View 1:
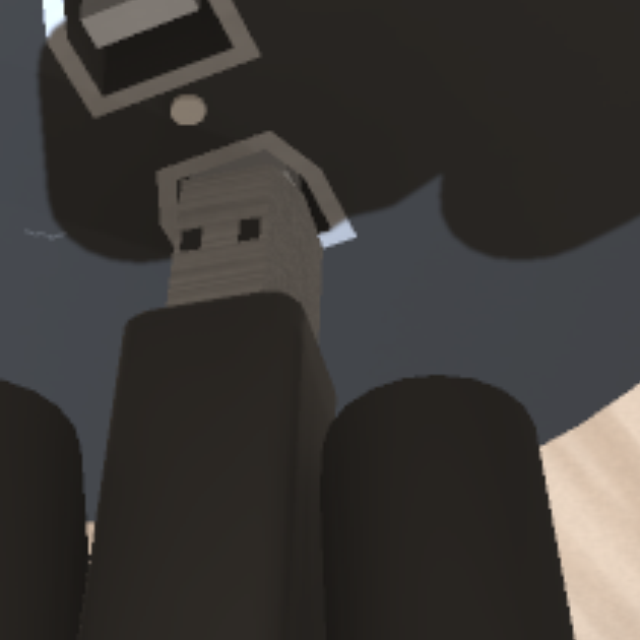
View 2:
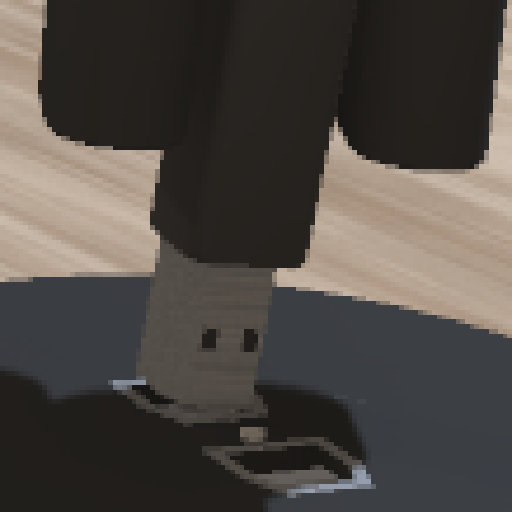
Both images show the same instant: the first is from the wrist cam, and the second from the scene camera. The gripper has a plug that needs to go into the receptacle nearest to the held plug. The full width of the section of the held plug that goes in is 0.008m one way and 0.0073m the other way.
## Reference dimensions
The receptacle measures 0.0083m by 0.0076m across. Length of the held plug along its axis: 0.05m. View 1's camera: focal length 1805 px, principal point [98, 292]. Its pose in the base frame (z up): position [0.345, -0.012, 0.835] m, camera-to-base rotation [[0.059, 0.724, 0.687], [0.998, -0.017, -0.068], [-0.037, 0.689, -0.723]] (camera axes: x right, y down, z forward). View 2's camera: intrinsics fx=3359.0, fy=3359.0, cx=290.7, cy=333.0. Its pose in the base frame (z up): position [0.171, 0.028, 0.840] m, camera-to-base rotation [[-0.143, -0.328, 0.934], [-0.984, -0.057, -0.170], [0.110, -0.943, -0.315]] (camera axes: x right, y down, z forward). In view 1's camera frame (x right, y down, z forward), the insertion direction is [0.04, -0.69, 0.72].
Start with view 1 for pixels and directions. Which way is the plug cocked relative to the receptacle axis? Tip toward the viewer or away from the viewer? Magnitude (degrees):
toward, 1.4 degrees
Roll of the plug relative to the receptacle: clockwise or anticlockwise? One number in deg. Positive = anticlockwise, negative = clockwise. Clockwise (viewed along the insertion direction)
-7.0
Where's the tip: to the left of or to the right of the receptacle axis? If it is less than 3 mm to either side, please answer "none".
none
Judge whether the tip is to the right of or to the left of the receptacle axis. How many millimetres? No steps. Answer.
left, 0.1 mm
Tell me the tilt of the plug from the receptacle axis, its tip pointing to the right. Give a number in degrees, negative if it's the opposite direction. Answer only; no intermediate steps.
+4.6
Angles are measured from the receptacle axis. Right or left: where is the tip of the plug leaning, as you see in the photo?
right
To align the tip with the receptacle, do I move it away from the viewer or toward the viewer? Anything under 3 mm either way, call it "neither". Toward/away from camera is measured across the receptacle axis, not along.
neither
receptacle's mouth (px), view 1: [245, 208]
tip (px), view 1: [244, 213]
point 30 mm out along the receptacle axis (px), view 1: [259, 607]
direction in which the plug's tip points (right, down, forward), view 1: [0.12, -0.71, 0.70]
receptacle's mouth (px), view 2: [196, 398]
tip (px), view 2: [198, 392]
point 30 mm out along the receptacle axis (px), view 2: [236, 28]
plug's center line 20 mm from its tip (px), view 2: [244, 149]
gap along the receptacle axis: 0.5 mm
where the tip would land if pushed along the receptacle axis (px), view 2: [198, 398]
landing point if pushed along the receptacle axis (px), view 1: [243, 208]
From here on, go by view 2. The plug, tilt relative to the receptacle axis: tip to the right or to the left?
left
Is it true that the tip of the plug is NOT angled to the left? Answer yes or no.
no
